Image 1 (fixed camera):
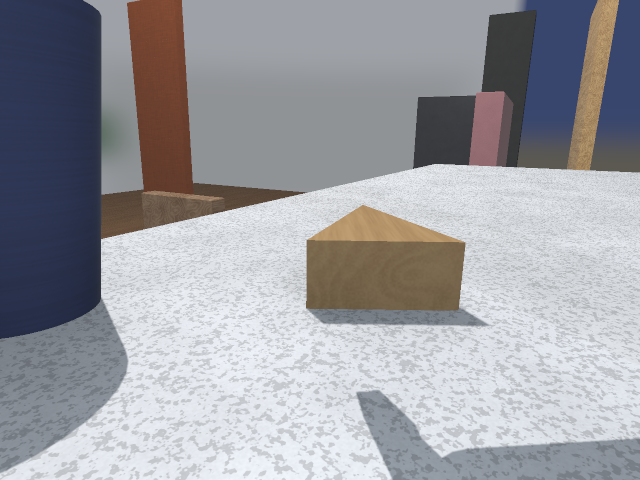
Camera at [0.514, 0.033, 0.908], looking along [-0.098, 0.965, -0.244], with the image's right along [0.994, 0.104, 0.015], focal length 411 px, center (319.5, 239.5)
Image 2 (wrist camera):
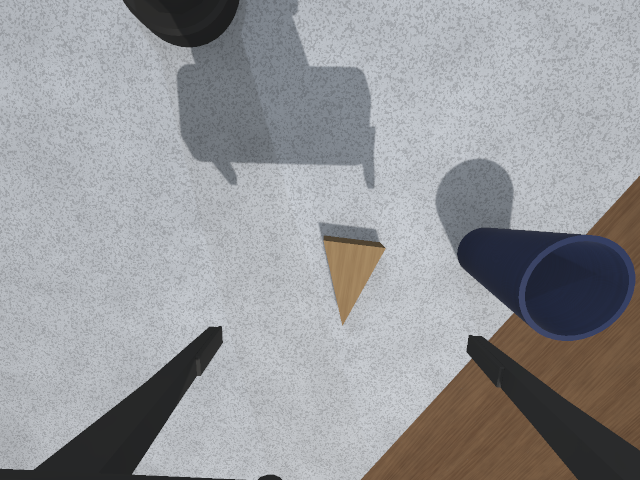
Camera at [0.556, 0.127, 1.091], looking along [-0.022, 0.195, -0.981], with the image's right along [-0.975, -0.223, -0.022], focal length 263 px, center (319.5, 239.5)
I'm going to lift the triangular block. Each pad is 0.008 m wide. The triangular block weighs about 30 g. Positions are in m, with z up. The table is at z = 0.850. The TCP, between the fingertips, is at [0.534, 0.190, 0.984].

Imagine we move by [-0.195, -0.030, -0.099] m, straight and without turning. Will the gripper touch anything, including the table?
Yes

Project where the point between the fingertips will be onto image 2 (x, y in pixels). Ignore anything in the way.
[578, 289]

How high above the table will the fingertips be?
0.036 m
